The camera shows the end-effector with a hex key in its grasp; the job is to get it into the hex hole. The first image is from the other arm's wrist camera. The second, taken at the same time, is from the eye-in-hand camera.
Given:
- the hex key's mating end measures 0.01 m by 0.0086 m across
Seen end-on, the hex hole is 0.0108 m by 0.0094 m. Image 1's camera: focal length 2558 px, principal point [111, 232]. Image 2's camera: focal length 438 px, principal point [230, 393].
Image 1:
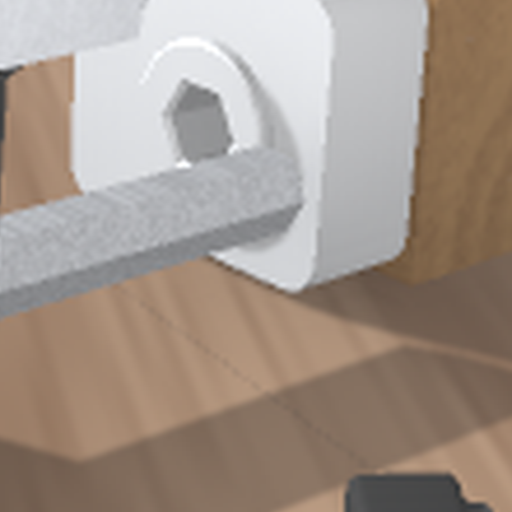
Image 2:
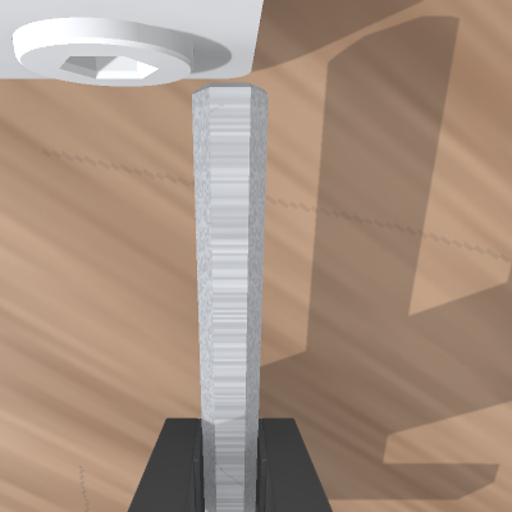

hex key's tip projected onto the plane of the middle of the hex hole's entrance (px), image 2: [230, 72]
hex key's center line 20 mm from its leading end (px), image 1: [143, 225]
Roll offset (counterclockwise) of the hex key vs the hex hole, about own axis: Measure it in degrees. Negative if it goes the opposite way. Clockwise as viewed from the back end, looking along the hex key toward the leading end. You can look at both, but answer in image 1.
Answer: 0.0
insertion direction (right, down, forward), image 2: [0.00, -0.91, -0.42]
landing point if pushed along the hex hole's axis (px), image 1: [288, 183]
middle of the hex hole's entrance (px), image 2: [109, 68]
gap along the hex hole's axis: 1.8 mm
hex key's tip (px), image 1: [277, 187]
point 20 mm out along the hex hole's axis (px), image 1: [65, 165]
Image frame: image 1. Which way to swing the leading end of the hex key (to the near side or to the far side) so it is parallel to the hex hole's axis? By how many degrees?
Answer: 0.0 deg
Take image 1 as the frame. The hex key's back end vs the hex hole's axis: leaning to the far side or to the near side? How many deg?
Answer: 0.0 deg
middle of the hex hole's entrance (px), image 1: [197, 130]
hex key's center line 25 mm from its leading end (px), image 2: [230, 284]
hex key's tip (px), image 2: [230, 89]
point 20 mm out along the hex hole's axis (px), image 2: [125, 238]
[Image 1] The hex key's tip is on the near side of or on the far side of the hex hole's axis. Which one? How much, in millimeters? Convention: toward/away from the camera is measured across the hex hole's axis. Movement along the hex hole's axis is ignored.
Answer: near side, 12.5 mm
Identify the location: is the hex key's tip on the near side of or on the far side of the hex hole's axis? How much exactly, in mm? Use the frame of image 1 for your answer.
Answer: near side, 12.5 mm
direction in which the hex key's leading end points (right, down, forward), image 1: [0.75, -0.22, 0.62]
